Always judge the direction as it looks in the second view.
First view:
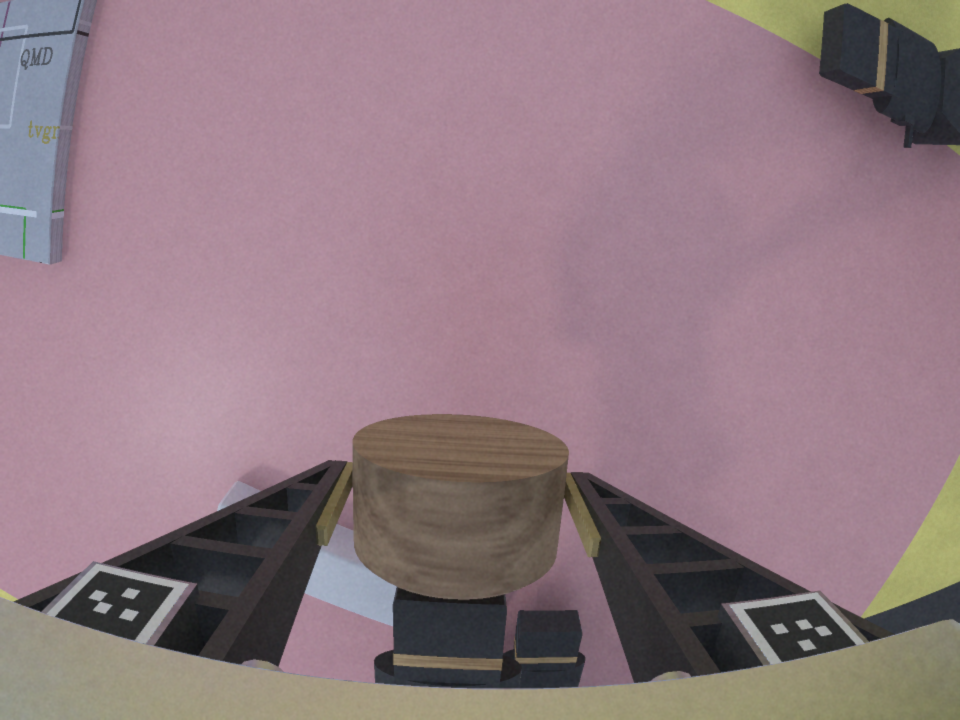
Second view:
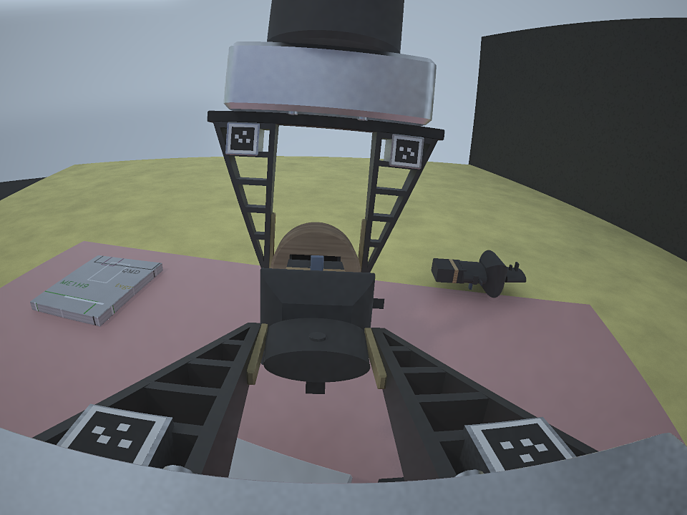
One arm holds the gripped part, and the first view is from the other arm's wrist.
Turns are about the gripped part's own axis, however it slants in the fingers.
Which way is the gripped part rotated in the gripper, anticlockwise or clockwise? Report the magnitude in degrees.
0 degrees
